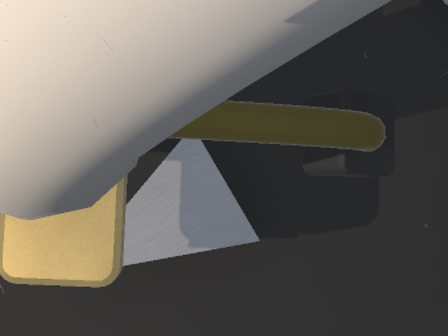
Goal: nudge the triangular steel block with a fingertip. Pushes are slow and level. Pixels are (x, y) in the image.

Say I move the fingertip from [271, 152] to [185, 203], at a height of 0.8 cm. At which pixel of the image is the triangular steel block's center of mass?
[173, 213]

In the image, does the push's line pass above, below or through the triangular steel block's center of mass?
Through it

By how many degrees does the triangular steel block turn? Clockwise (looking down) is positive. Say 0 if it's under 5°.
0
